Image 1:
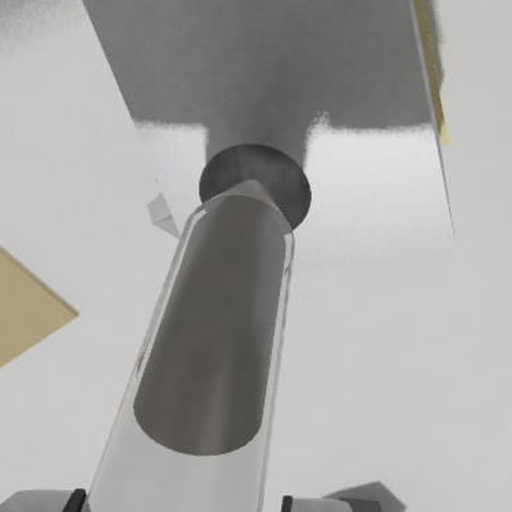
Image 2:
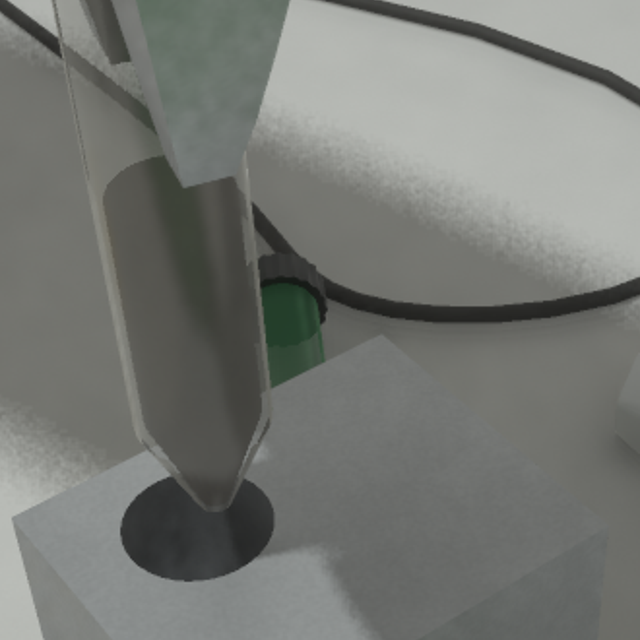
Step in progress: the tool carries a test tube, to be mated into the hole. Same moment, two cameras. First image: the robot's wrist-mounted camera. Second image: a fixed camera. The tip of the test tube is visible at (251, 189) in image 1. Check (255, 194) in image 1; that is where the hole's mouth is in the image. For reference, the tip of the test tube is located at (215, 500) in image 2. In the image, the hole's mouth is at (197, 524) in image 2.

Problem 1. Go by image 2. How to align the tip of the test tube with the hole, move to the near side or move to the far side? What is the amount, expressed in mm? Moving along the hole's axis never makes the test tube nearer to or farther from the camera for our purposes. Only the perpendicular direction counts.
near side, 1 mm
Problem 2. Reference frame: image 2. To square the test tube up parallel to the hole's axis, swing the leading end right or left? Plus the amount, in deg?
0°
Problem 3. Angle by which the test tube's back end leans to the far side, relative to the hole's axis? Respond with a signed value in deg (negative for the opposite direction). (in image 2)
-2
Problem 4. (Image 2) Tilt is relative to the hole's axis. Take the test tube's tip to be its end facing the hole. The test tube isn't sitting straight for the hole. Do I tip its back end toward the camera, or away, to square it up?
Away
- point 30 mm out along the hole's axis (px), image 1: (224, 299)
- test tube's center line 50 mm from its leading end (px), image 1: (198, 412)
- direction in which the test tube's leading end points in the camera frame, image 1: [-0.01, -0.51, 0.86]
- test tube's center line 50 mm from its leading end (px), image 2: (170, 195)
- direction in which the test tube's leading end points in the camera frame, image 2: [0.02, 0.69, 0.73]
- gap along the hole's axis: 3 mm
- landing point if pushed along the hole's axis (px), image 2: (218, 517)
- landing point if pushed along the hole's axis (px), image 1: (254, 180)
